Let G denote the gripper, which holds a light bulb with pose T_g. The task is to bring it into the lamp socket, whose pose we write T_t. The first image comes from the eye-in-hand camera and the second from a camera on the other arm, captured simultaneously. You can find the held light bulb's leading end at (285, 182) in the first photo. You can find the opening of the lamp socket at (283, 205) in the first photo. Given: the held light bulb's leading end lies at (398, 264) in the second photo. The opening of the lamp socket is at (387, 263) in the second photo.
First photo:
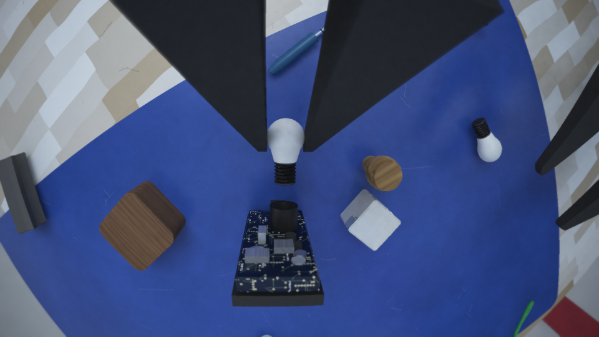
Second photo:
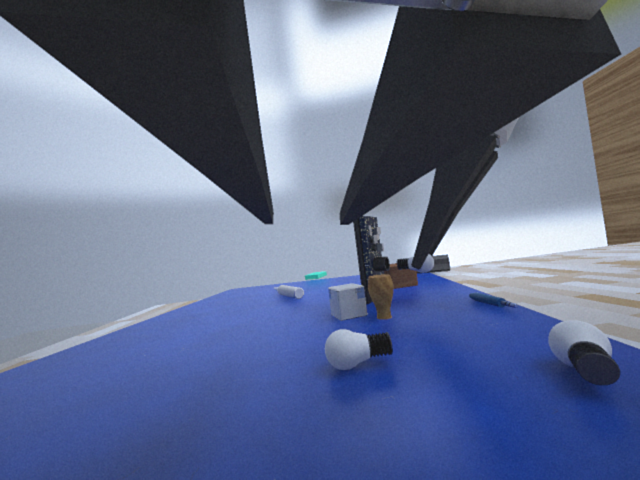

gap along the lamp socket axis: 12.3 mm
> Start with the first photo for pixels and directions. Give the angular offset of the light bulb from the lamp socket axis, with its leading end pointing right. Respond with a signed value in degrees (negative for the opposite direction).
0.0
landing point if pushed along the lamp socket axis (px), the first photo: (284, 204)
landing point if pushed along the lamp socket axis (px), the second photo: (387, 265)
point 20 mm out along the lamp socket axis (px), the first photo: (284, 169)
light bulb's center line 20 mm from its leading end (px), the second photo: (418, 262)
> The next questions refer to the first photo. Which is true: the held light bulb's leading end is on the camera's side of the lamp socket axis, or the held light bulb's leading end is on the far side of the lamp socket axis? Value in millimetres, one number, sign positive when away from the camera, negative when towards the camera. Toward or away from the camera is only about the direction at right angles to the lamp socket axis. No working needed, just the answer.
1.6
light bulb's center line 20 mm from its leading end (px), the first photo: (285, 146)
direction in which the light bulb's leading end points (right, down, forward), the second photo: [-0.82, 0.12, 0.56]
